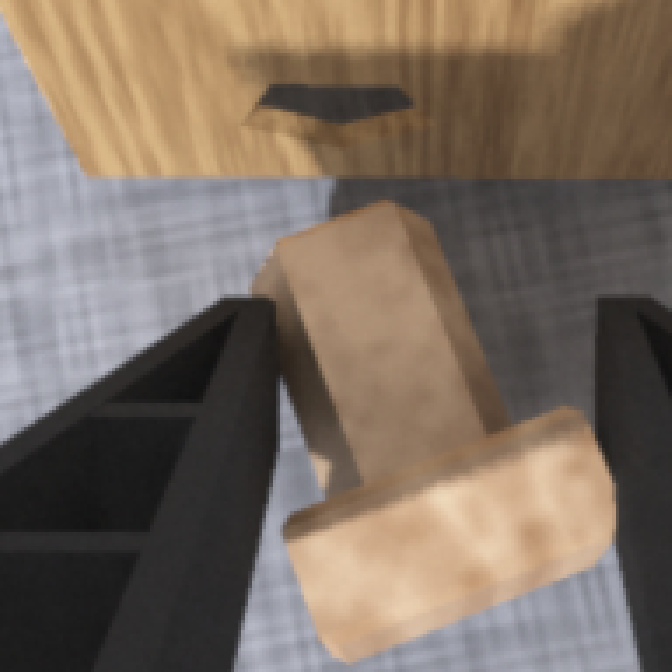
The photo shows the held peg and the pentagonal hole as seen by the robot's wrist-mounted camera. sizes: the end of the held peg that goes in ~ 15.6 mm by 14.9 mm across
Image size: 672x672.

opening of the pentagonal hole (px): [337, 114]
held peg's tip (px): [336, 239]
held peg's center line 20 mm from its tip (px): [426, 475]
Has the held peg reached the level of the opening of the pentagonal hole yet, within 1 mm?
no
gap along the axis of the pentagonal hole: 11 mm
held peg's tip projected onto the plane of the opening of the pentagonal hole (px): [338, 114]
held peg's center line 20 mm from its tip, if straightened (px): [331, 492]
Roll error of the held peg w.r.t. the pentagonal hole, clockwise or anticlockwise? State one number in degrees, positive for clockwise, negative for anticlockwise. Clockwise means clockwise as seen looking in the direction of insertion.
-1
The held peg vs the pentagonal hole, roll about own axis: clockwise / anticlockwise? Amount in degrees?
1° anticlockwise
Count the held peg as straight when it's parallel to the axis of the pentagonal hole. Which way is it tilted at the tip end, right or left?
left
